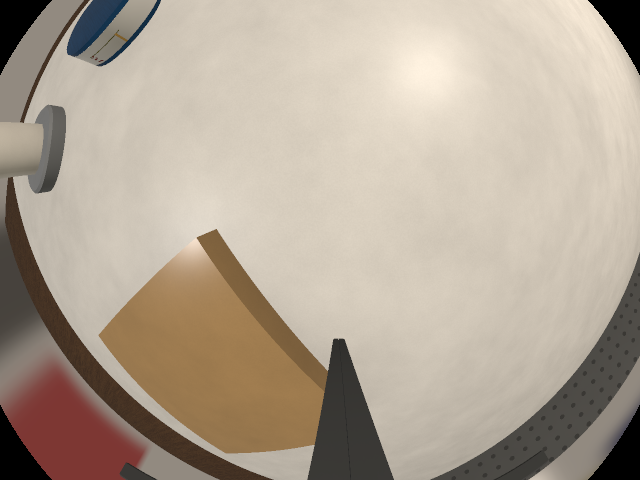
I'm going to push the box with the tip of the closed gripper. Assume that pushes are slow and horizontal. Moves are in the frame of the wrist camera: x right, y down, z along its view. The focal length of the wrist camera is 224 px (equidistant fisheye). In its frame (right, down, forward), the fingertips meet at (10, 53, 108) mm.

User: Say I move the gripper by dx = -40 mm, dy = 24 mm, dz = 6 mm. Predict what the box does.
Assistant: It slides along with almost no turn.

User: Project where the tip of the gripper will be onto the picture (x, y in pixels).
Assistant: (268, 370)

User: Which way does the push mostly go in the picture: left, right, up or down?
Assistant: left
